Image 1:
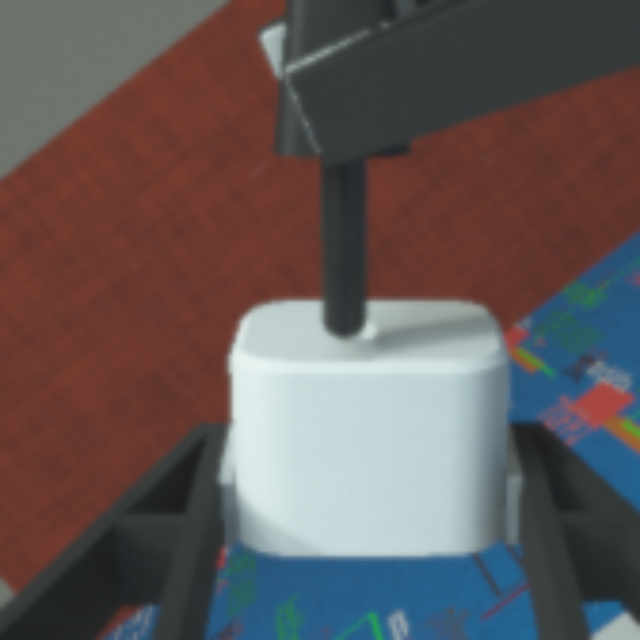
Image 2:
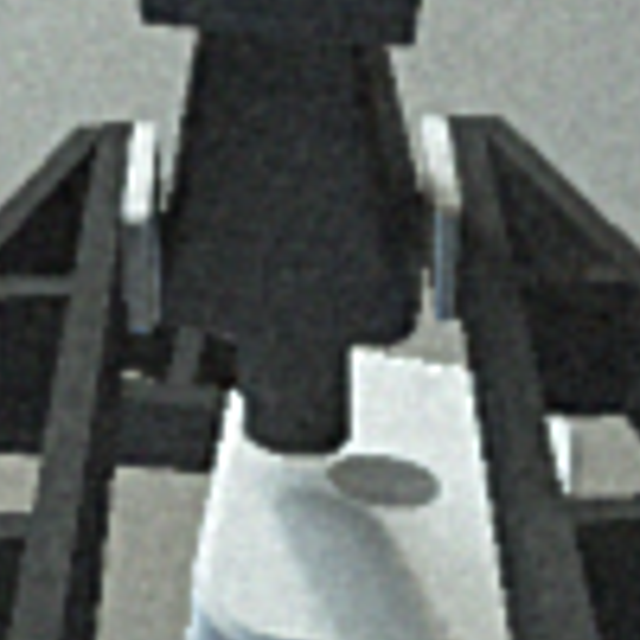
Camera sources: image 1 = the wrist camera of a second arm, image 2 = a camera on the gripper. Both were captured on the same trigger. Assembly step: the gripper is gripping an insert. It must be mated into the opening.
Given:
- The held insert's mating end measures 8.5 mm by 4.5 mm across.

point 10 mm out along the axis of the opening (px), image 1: (353,237)
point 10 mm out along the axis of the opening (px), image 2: (399,399)
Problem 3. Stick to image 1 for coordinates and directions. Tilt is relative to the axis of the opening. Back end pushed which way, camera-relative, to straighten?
Away from the camera.
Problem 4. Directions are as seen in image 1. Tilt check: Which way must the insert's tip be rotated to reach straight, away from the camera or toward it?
The tip must be rotated 5° toward the camera.
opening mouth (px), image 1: (354,330)
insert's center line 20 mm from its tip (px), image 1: (343,124)
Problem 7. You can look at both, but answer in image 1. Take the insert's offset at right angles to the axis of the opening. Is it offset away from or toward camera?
Toward
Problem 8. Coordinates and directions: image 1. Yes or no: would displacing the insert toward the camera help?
No
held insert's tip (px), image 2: (296,434)
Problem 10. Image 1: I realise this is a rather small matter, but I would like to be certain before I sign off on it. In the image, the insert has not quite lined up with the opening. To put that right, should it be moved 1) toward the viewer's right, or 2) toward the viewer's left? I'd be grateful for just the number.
1
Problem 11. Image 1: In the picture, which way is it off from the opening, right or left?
left
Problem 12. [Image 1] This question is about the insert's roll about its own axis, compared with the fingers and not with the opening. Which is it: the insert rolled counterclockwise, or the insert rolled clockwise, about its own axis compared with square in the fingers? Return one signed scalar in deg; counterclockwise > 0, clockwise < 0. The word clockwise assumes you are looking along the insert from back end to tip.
-9
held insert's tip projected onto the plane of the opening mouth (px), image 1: (344,348)
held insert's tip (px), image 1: (344,323)
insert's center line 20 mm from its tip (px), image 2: (292,257)
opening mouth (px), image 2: (384,480)
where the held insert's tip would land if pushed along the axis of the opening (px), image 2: (293,455)
